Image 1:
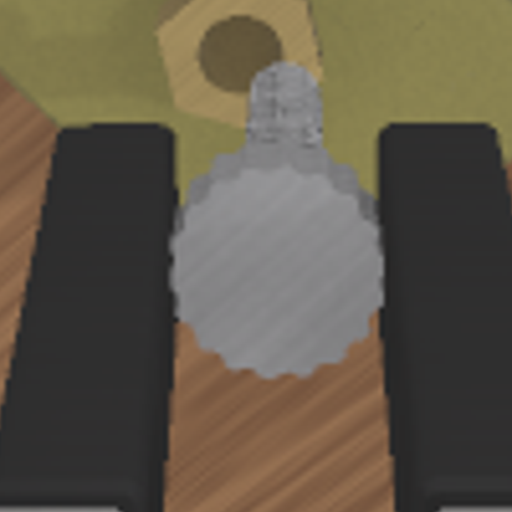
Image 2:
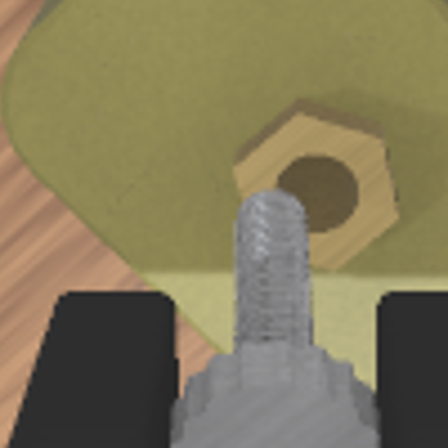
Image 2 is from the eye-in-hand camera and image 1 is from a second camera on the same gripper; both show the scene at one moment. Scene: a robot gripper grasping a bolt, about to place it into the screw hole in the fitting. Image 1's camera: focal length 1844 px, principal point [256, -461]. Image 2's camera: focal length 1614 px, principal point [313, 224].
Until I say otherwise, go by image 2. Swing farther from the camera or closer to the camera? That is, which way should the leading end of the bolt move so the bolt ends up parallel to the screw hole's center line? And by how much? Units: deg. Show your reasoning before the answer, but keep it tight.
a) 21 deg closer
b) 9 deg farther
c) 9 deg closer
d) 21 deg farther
If it were straight, the bolt would be seen about 23° from end-on
It's seen about 32° from end-on
Its rear end leans 32 - 23 = 9° farther from the camera, so its leading end points closer to the camera
=> b

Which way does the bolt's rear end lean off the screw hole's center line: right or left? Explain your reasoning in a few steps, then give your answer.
Leading end at [271, 218]
20 mm back along its center line: [274, 363]
If it were straight, that would be at [262, 326]
The difference has a component of 14.0 px right
At about 13.91 px/mm, that's 14.0 / 13.91 = 1.0 mm
Its rear end leans asin(1.0 / 20) = 3° that way, so its leading end points left
=> Right
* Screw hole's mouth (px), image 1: [240, 54]
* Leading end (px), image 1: [285, 96]
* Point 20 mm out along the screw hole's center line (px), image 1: [241, 184]
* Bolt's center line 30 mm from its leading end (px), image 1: [277, 260]
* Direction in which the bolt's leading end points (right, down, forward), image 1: [0.03, -0.06, 1.00]
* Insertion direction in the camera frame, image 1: [-0.01, -0.21, 0.98]
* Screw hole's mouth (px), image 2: [316, 194]
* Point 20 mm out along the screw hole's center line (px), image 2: [314, 293]
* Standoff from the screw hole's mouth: 6.4 mm
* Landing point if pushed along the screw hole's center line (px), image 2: [274, 189]
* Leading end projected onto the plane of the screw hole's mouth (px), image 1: [283, 58]

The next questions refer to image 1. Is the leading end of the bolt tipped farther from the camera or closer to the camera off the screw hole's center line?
Farther
